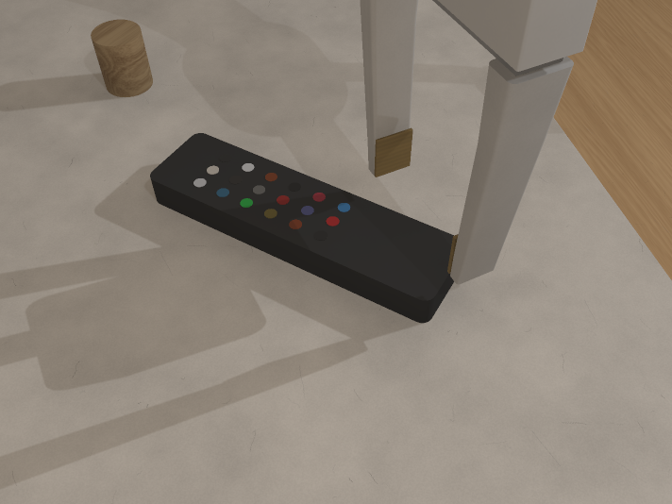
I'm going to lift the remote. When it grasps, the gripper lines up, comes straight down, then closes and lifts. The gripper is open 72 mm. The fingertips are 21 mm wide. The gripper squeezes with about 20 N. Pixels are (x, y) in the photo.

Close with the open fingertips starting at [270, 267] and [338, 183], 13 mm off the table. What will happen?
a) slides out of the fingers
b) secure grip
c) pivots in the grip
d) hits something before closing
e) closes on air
b
